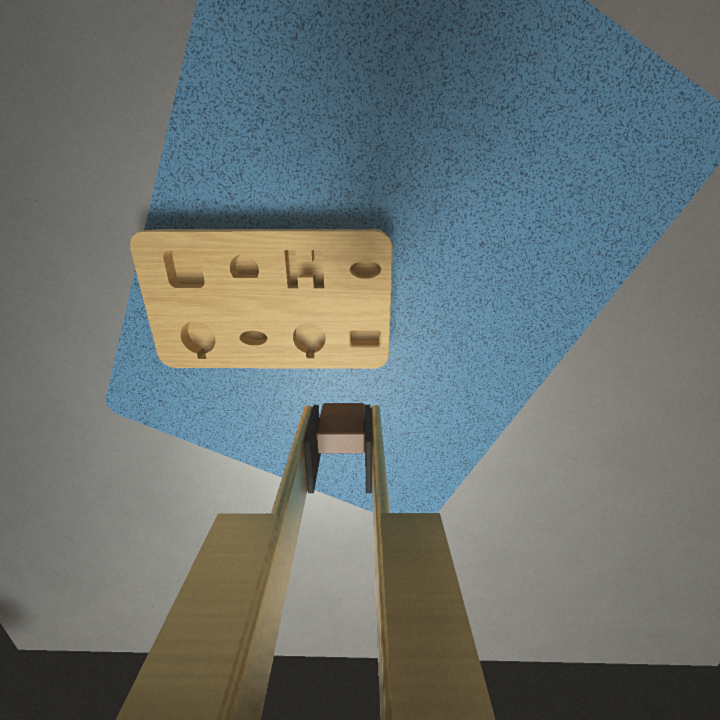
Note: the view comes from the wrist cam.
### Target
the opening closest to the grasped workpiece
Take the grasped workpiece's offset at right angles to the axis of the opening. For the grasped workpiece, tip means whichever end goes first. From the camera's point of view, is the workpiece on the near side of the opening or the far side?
The far side.
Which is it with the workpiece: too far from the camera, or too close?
Too far from the camera, 1.2 mm.
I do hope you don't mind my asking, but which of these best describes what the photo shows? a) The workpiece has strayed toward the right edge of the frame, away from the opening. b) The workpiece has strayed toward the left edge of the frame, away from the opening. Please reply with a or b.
b
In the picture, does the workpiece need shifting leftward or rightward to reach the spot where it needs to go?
It needs shifting rightward.
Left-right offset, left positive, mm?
8.8 mm
